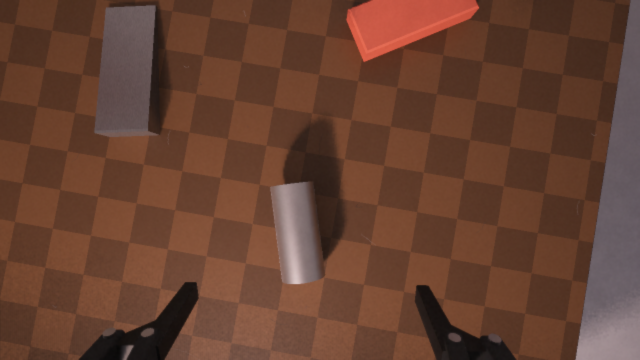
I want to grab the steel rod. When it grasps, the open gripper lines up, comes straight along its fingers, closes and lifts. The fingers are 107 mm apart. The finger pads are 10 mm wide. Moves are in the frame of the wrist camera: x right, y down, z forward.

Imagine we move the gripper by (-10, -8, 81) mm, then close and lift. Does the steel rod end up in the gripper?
No.

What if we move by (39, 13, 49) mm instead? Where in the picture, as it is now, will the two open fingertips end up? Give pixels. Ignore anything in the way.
(285, 286) and (455, 288)

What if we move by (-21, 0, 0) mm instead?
(155, 290) and (372, 293)

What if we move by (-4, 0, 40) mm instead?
(214, 269) and (389, 271)

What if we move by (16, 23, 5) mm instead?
(233, 332) and (445, 335)

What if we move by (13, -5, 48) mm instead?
(245, 258) and (415, 260)

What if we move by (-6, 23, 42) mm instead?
(212, 305) and (386, 307)

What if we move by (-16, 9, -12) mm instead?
(154, 317) and (388, 321)

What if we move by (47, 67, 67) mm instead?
(301, 356) and (457, 358)
